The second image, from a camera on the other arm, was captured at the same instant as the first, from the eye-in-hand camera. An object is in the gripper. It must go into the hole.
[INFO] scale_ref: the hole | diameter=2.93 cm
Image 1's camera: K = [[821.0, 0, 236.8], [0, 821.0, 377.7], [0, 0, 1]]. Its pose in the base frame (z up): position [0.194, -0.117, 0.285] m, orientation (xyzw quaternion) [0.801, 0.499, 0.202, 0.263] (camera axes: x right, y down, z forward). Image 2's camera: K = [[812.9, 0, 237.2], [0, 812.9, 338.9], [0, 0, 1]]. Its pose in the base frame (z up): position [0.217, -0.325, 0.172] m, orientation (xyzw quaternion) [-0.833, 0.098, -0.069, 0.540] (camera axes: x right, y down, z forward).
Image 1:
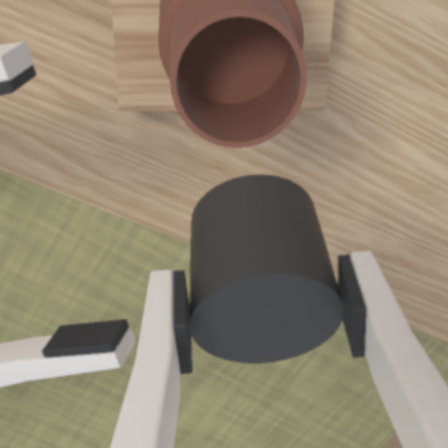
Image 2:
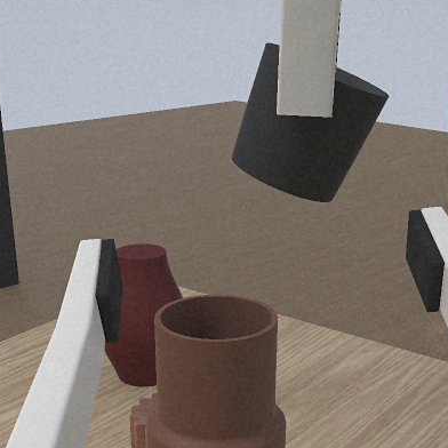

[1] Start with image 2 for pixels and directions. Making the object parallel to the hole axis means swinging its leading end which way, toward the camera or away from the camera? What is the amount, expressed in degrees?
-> toward, 2°
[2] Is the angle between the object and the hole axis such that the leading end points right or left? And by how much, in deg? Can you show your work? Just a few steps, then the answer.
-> Leading end at (282, 177)
10 mm back along its center line: (299, 138)
If it were straight, that would be at (283, 134)
The difference has a component of 15.1 px right
At about 4.26 px/mm, that's 15.1 / 4.26 = 3.5 mm
Its back end leans asin(3.5 / 10) = 20° that way, so its leading end points left
Answer: left, 20°
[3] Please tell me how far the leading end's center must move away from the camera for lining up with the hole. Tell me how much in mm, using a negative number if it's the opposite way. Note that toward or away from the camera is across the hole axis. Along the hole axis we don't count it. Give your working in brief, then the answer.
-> Image 2: leading end at (282, 177), hole at (216, 316)
Image 1: leading end at (253, 219), hole at (238, 82)
Let g be the gap along the axis, d the offset away from image 2's camera, and s the offset to the right in image 2
s ≈ 16.1 mm
In image 2 it looks 33.3 mm out along the axis: 0.92 g + 0.38 d - 0.02 s = 33.3
In image 1 it looks -2.2 mm across the axis (right is positive): 1.0 d = -2.2
Solving: g = 37.5 mm, d = -2.2 mm
Answer: 2.2
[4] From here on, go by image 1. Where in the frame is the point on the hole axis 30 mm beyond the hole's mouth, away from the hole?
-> (247, 132)
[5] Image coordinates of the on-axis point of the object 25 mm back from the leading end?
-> (266, 316)
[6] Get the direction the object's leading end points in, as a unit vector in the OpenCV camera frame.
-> [-0.09, -0.86, 0.51]
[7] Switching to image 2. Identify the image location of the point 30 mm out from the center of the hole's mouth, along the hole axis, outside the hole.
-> (216, 203)
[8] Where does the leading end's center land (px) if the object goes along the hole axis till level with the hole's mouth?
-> (278, 320)
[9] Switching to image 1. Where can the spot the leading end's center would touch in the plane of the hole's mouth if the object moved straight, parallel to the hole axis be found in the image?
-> (241, 148)
